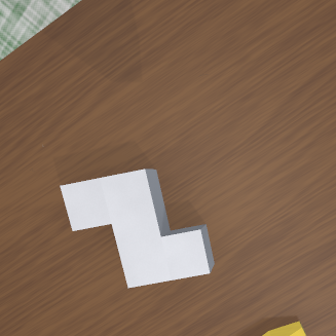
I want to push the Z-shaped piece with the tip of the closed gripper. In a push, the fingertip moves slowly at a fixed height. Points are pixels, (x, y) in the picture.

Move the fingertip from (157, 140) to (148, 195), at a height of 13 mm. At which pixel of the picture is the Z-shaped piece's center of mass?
(142, 227)

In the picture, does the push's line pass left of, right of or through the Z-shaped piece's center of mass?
Through it

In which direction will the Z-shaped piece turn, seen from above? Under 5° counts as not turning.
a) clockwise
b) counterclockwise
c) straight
c
